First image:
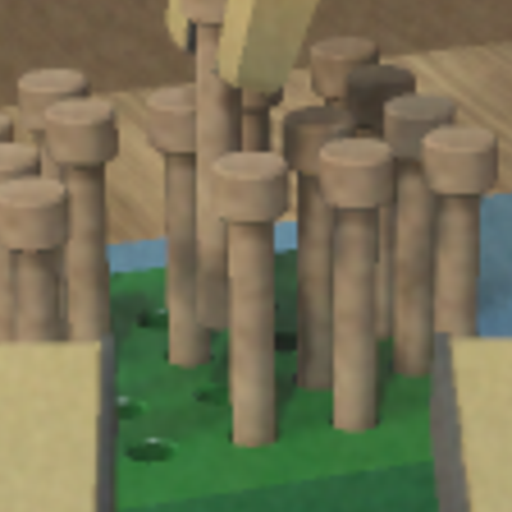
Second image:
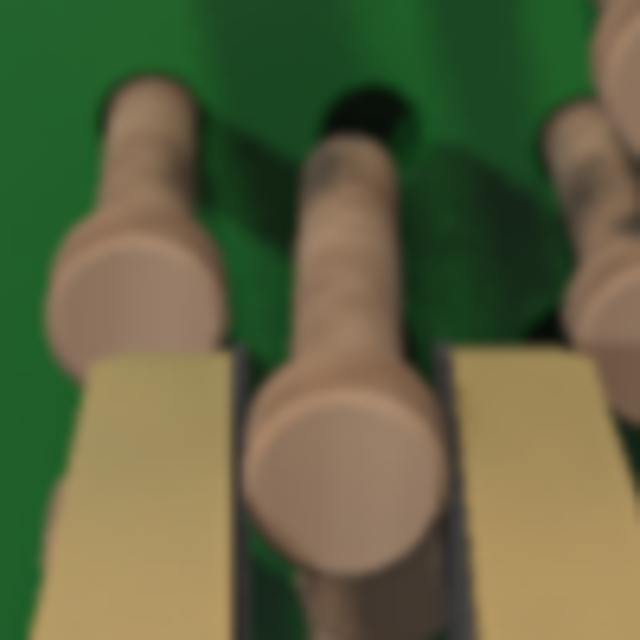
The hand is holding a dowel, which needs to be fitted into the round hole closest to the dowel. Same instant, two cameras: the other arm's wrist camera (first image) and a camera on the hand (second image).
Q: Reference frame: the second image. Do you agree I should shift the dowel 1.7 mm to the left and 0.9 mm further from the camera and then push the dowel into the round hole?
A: No. That move goes the wrong way. Tilt the dowel's rear end 2° to the right, pivoting on its tip. Shift the dowel 1.7 mm to the right and 0.9 mm further from the camera. Then slide it straight in.
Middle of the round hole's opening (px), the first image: [220, 393]
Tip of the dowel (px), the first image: [219, 320]
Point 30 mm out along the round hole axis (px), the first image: [216, 164]
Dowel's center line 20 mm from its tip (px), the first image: [219, 166]
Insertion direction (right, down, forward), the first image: [0.01, 0.86, 0.51]
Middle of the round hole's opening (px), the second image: [373, 139]
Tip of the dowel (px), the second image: [349, 182]
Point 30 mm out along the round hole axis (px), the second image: [397, 306]
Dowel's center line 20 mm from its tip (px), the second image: [347, 300]
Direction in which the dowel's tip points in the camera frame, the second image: [0.01, -0.48, 0.88]
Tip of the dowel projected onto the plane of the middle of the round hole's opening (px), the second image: [343, 129]
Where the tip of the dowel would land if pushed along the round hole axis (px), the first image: [221, 399]
